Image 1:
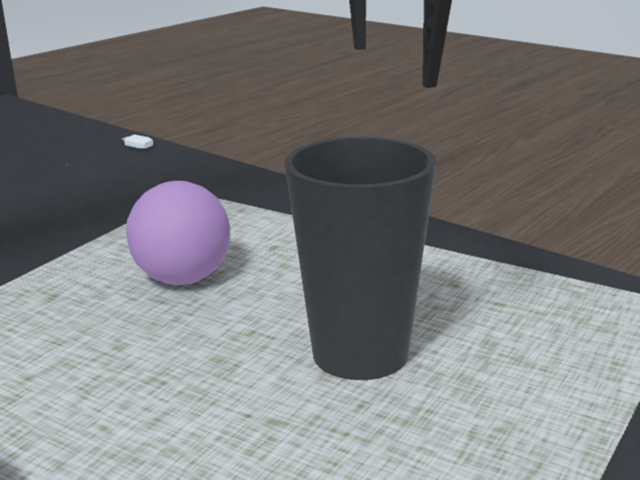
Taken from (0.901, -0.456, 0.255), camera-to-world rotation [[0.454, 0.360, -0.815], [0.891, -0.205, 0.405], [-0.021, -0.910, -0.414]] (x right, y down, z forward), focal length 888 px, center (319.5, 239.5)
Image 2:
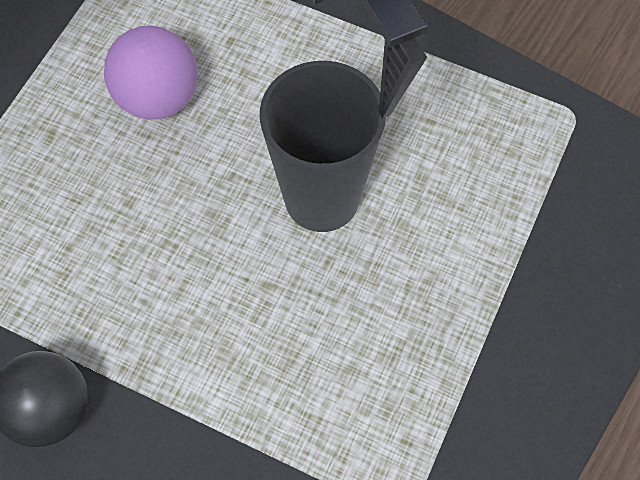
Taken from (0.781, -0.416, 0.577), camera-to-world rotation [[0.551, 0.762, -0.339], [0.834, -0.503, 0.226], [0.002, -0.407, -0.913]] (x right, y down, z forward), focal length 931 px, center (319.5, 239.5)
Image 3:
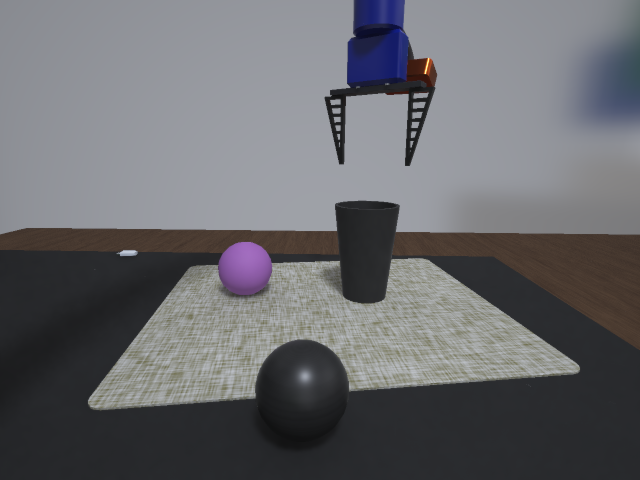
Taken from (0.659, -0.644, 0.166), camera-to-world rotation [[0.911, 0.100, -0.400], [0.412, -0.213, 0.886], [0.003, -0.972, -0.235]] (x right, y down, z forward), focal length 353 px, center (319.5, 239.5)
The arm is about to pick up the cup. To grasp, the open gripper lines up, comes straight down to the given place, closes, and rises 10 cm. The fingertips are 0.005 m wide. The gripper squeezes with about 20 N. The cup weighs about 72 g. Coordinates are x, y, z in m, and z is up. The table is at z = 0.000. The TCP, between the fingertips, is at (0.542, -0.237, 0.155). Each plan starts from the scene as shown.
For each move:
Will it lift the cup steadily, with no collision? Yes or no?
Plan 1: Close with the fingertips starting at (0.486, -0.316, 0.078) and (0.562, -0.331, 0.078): No
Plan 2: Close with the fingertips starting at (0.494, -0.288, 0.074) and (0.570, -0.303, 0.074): No
